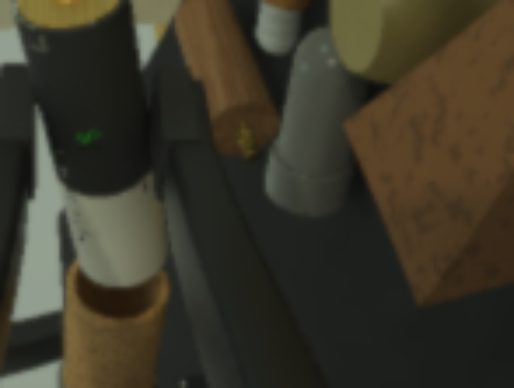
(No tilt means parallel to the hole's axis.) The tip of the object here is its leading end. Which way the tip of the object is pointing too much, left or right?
It points too much to the right.
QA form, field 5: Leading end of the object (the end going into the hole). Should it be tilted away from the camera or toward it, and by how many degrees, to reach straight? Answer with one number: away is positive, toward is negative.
-3°
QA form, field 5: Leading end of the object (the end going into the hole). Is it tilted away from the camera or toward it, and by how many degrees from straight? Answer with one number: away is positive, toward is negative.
3°
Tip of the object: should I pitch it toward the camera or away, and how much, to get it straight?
Toward, 3°
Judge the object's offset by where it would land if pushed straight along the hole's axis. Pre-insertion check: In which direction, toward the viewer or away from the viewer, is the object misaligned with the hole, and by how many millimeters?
Toward the viewer, 2.4 mm
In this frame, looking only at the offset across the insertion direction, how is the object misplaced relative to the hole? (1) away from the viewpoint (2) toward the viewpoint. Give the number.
2
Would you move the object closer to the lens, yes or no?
No
